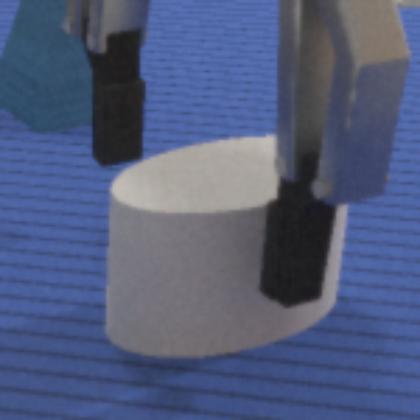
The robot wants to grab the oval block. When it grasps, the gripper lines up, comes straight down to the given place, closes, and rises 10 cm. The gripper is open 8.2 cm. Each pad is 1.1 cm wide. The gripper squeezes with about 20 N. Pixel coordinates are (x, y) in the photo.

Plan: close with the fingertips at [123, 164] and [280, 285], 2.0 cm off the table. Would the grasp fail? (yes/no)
no
